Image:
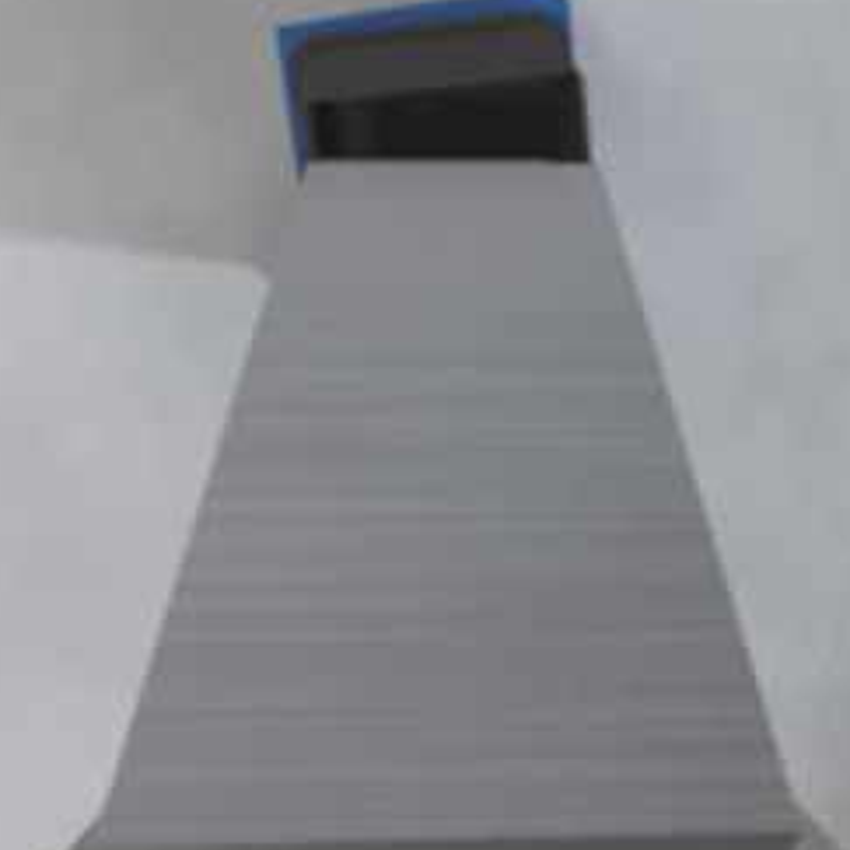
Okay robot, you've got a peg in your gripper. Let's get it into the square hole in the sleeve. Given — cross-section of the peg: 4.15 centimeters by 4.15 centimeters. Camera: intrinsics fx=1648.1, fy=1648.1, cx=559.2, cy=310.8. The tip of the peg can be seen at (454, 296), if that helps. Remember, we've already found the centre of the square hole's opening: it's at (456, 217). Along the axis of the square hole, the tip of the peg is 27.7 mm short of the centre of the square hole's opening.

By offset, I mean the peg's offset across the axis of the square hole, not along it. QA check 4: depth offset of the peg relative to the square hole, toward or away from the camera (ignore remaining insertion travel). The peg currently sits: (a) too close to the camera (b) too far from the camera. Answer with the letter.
b
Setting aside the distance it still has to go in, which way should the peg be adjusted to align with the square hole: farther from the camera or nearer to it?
Nearer
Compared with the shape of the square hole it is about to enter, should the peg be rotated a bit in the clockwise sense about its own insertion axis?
No
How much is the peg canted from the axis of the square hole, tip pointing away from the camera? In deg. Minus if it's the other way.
-0.2
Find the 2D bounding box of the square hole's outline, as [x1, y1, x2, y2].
[304, 71, 598, 358]
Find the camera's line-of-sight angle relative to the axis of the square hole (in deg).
16.6°
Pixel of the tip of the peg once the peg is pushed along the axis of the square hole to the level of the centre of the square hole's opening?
(442, 242)
